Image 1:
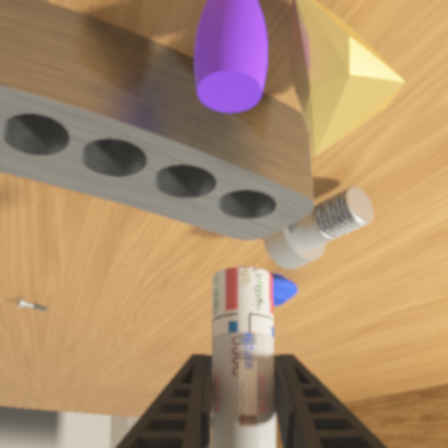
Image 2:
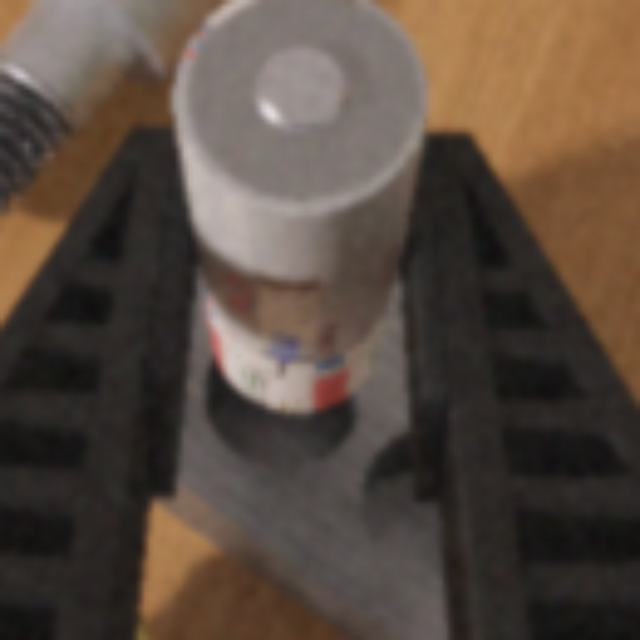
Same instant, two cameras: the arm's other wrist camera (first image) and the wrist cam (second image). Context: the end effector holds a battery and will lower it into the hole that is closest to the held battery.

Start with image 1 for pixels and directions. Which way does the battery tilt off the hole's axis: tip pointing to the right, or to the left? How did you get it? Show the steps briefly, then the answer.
Tip at (242, 277)
50 mm back along its center line: (243, 420)
If it were straight, that would be at (239, 420)
The difference has a component of 4.5 px to the right
At about 3.04 px/mm, that's 4.5 / 3.04 = 1.5 mm
Its tail end leans asin(1.5 / 50) = 2° that way, so its tip points to the left
Answer: Left
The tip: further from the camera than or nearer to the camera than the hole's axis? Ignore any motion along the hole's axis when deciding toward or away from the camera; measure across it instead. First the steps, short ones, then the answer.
Image 1: tip at (242, 277), hole at (246, 205)
Image 2: tip at (298, 329), hole at (282, 393)
Let g be the gap along the axis, d the offset away from image 1's camera, and s the offset to the right in image 1
s ≈ -1.2 mm
In image 1 it looks 25.3 mm out along the axis: 0.87 g + 0.5 d = 25.3
In image 2 it looks 8.0 mm out along the axis: 0.24 g + 0.97 d - 0.11 s = 8.0
Solving: g = 28.5 mm, d = 1.1 mm
Answer: Further
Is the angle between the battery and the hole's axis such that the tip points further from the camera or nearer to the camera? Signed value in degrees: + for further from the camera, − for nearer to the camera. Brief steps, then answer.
If it were straight, the battery would be seen about 69° from end-on
It's seen about 69° from end-on
Its tail end leans 69 - 69 = 0°
Answer: 0
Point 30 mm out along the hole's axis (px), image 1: (245, 279)
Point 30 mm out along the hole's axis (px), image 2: (288, 335)
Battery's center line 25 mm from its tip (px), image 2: (299, 265)
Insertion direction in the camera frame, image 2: [-0.03, 0.47, 0.88]
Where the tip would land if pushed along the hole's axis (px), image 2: (291, 384)
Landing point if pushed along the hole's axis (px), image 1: (243, 206)
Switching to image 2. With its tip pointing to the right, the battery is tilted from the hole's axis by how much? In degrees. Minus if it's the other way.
2
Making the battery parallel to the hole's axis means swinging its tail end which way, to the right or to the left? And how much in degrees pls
2° right
